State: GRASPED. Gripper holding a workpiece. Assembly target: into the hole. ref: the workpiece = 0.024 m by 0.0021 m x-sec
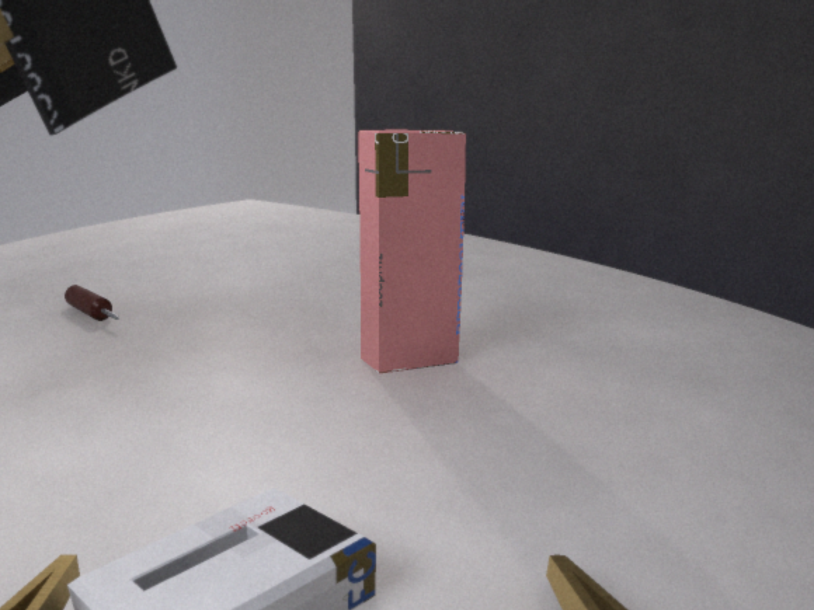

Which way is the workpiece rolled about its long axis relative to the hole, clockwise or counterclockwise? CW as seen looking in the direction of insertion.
counterclockwise
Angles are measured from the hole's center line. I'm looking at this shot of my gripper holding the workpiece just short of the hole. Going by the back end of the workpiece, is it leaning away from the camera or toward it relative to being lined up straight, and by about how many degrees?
Toward the camera, 10°
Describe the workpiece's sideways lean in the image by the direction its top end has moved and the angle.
Left, 18°
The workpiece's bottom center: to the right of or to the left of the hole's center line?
left
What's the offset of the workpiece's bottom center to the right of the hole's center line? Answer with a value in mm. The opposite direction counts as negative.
-5
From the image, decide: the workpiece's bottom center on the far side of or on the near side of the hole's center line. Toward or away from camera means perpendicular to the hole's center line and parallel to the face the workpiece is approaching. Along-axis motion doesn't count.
far side
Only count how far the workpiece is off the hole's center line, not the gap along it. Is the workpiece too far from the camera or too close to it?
Too far from the camera, by 4 mm.
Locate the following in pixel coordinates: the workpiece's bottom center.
x=116, y=99
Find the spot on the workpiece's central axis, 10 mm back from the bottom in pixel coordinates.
x=90, y=42
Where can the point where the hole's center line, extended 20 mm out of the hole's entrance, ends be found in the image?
x=184, y=459
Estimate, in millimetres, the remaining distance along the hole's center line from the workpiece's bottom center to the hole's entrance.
80 mm
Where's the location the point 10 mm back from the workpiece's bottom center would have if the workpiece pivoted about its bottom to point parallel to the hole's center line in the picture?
x=111, y=37
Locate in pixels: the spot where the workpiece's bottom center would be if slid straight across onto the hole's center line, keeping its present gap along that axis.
x=148, y=94
